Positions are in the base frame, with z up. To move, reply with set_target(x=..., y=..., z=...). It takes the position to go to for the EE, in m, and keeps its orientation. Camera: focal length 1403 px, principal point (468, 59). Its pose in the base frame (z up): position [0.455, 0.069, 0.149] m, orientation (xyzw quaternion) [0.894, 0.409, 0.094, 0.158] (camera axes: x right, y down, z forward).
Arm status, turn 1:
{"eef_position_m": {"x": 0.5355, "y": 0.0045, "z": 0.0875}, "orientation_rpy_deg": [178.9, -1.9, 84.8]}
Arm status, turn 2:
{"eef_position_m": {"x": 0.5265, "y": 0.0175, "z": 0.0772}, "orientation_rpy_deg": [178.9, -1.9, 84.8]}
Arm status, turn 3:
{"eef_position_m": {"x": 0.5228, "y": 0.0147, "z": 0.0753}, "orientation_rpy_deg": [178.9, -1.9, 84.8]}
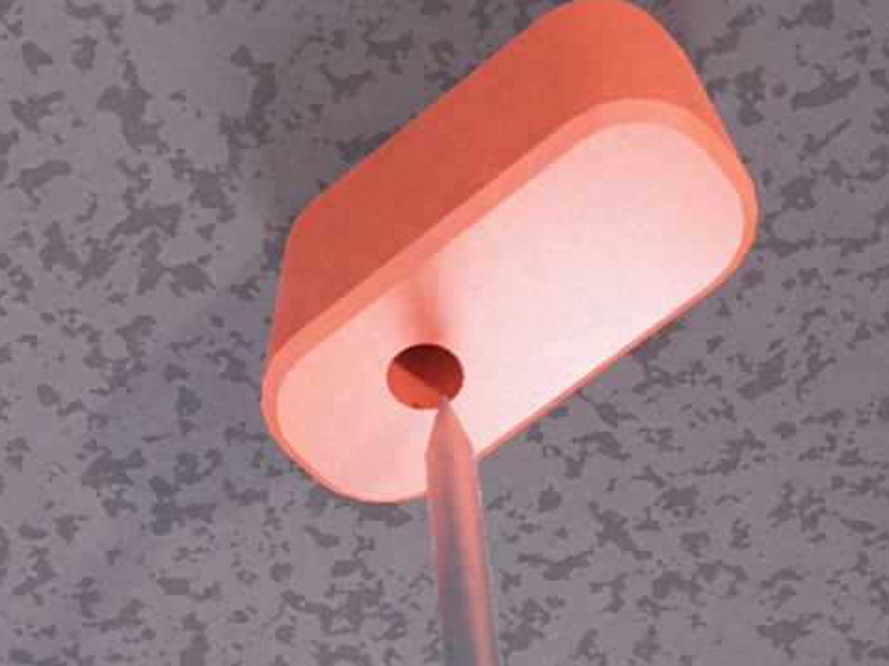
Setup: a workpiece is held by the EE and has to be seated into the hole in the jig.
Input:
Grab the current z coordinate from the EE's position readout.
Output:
0.0753 m
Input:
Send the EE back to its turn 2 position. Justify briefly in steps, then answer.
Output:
Now at {"x": 0.5228, "y": 0.0147, "z": 0.0753}
Move by {"x": 0.0037, "y": 0.0028, "z": 0.0019}
x: 0.5228 + 0.0037 = 0.5265
y: 0.0147 + 0.0028 = 0.0175
z: 0.0753 + 0.0019 = 0.0772
So: set_target(x=0.5265, y=0.0175, z=0.0772)
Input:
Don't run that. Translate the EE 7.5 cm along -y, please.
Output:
set_target(x=0.5228, y=-0.0603, z=0.0753)
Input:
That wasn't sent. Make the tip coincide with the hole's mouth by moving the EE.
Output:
set_target(x=0.5209, y=0.0140, z=0.0731)
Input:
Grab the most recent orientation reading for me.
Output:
[178.9, -1.9, 84.8]
